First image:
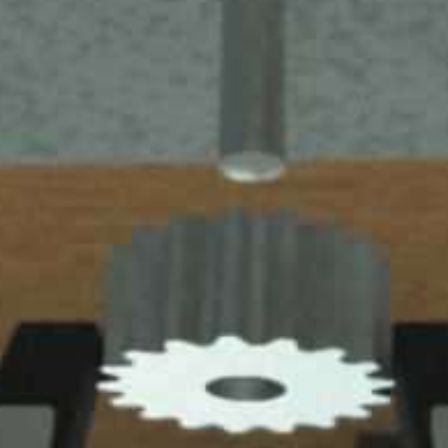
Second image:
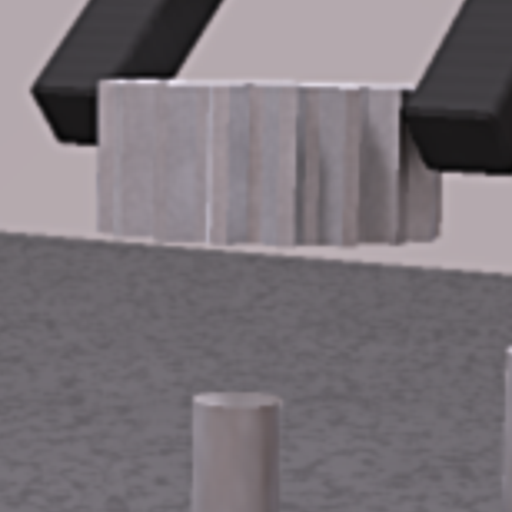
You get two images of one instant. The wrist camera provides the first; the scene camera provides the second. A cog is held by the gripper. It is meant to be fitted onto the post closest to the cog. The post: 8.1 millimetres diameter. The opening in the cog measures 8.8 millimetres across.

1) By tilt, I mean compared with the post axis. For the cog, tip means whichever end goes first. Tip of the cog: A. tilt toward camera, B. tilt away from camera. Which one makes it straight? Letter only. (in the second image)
B

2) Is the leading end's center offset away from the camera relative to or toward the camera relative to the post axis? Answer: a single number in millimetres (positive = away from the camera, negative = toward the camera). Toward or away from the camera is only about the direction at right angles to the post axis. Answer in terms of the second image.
4

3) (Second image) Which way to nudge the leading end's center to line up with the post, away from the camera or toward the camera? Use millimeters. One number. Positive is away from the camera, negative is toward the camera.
-4

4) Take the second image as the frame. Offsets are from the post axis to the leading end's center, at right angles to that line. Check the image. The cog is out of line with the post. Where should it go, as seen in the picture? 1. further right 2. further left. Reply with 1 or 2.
2
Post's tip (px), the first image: (251, 166)
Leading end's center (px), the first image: (249, 268)
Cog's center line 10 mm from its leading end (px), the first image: (246, 355)
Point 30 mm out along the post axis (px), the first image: (249, 418)
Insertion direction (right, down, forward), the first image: [0.00, -0.87, 0.49]
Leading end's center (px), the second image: (268, 233)
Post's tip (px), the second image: (237, 399)
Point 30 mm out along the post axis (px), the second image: (242, 67)
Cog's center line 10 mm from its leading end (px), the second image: (270, 124)
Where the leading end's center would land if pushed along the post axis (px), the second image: (265, 391)
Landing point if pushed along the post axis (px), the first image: (250, 148)
